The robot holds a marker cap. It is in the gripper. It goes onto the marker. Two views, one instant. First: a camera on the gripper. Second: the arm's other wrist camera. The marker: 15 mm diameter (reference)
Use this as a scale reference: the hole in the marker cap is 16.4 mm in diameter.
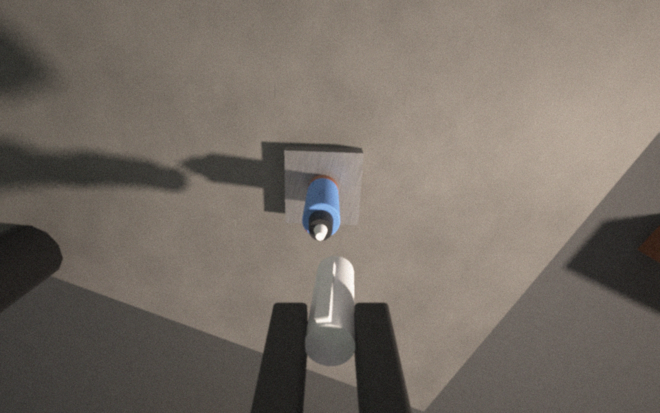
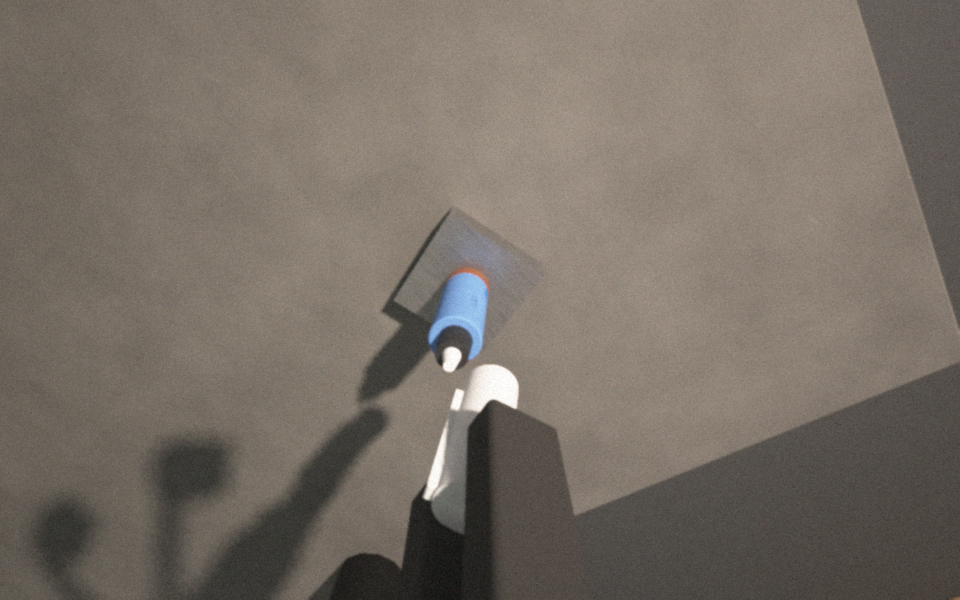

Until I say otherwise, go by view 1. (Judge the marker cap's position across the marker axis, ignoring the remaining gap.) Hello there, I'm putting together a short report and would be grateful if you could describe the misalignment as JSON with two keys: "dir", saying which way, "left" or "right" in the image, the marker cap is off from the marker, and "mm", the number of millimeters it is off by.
{"dir": "right", "mm": 8}
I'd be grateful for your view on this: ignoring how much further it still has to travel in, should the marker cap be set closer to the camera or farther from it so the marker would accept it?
closer
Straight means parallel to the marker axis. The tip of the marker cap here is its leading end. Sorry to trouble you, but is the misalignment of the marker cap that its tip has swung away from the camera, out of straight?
Yes
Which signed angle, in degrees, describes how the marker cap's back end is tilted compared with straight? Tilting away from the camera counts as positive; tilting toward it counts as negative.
-3.0°
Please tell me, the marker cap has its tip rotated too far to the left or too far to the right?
Too far to the right.
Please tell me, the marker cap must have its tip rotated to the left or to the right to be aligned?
To the left.
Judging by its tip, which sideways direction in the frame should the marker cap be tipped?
Left
